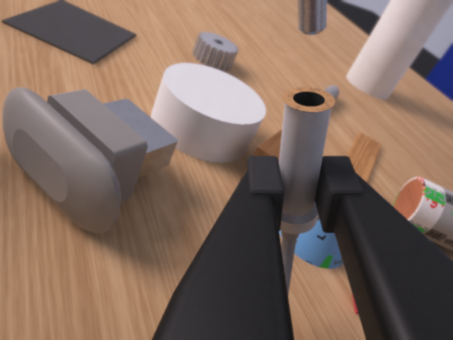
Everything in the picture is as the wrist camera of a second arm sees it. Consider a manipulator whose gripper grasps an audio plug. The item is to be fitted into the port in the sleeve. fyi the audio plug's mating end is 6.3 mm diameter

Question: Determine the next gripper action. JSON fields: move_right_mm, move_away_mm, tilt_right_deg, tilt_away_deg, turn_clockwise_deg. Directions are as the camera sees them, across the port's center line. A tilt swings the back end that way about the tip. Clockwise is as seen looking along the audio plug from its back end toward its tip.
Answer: {"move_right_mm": 1.3, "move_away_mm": -13.7, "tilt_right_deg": 7, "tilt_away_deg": -1, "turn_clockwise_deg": 0}
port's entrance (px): (308, 99)
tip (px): (312, 31)
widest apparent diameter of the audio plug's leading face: 20 px
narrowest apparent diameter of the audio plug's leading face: 6 px
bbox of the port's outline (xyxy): [292, 91, 324, 106]
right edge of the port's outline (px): (324, 100)
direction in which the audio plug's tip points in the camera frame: [0.12, 0.81, 0.58]
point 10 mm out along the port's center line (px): (314, 55)
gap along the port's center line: 1.0 cm
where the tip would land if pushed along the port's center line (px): (306, 72)
